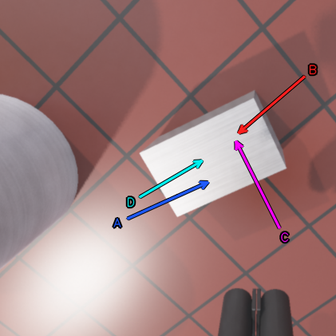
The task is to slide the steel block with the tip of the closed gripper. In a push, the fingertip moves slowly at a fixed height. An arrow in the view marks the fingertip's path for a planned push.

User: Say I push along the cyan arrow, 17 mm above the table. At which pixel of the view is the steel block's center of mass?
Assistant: (217, 151)

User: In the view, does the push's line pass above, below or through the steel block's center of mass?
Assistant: Through it

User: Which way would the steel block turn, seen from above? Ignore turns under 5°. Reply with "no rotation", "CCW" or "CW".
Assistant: no rotation
